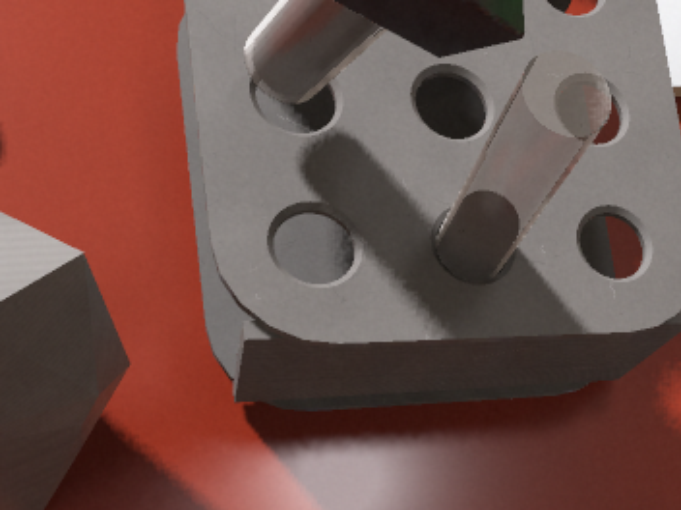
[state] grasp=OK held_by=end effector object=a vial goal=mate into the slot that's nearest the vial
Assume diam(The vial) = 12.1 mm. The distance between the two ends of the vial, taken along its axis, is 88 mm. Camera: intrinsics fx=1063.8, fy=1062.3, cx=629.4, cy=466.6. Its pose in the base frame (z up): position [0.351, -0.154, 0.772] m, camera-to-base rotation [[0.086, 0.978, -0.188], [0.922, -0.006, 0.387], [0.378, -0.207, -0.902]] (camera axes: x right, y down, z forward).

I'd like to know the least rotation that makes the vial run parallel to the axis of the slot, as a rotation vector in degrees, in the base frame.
[14, -10, 0]

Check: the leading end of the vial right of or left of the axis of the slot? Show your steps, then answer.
Lower end at (282, 66), slot at (297, 94)
Gap along the axis ≈ 8.9 mm
Pushed straight in, it lands at (277, 96)
Its miss has a component of 18.9 px left
Scale that way ≈ 6.62 px/mm
Offset = 18.9 / 6.62 = 2.9 mm
Answer: Left

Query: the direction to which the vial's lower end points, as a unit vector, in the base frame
[-0.17, -0.23, -0.96]

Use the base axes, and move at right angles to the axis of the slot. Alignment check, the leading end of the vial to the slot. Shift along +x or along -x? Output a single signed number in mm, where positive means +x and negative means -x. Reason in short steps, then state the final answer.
Move right ≈ 2.8 mm, along [0.16, 0.99, 0.00]
Move farther from the camera ≈ 1.2 mm, along [-0.99, 0.16, 0.00]
x: 2.8 × 0.16 + 1.2 × -0.99 = -0.7 mm
Answer: -0.7

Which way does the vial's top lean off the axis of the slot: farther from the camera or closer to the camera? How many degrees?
Closer, 8°

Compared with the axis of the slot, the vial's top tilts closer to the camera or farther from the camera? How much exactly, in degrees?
Closer, 8°

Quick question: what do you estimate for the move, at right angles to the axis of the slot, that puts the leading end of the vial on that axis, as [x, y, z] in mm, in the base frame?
[-0.7, 3.0, 0.0]

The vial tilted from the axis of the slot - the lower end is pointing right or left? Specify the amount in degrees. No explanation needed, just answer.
Left, 15°

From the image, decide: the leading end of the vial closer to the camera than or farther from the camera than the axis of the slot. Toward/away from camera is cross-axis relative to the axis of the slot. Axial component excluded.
Closer

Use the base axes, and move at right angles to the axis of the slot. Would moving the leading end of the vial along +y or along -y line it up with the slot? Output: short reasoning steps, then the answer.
Move right ≈ 2.8 mm, along [0.16, 0.99, 0.00]
Move farther from the camera ≈ 1.2 mm, along [-0.99, 0.16, 0.00]
y: 2.8 × 0.99 + 1.2 × 0.16 = 3.0 mm
Answer: +y
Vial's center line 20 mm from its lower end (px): (329, 17)
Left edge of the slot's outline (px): (256, 83)
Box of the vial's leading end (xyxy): [246, 30, 317, 101]
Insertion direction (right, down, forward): [-0.38, 0.21, 0.90]
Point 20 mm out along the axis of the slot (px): (310, 22)
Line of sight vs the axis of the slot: 31°
